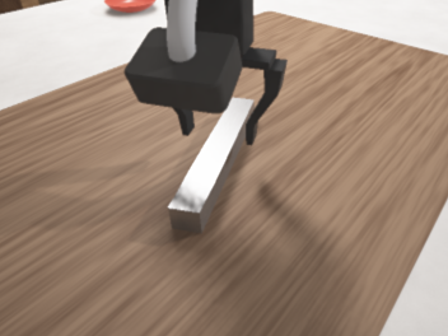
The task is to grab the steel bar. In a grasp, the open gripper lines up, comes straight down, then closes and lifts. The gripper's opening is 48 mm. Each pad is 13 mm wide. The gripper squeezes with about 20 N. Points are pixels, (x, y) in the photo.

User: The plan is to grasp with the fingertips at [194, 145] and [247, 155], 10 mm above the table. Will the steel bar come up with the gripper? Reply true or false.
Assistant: true
